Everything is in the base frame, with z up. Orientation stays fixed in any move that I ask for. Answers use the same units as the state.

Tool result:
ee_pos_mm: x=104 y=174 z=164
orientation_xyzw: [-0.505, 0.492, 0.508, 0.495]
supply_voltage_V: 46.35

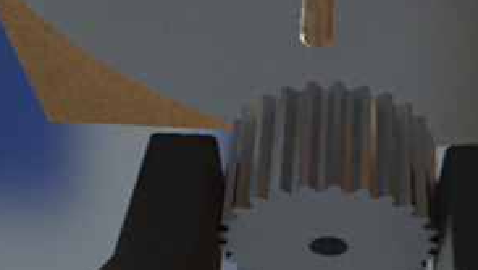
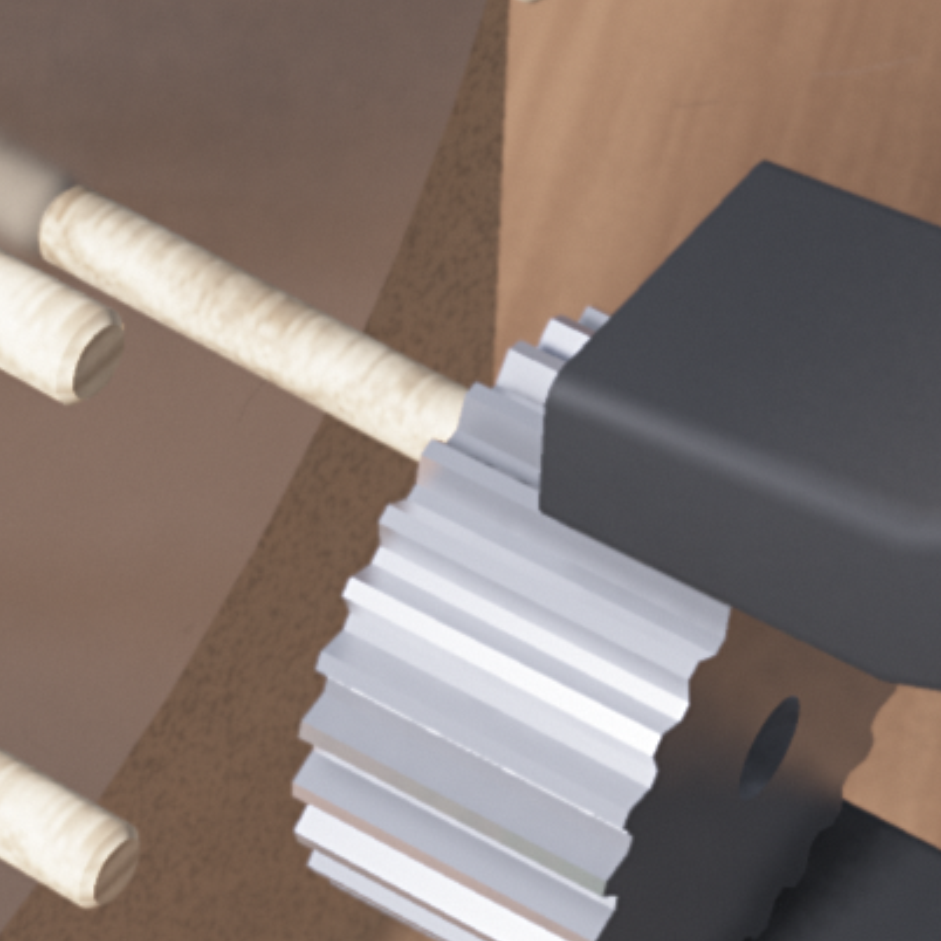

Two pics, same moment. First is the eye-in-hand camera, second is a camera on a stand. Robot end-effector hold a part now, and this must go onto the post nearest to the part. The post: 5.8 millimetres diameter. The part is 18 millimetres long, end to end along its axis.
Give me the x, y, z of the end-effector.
x=104 y=174 z=164

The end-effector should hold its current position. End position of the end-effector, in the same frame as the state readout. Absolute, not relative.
x=104 y=174 z=164
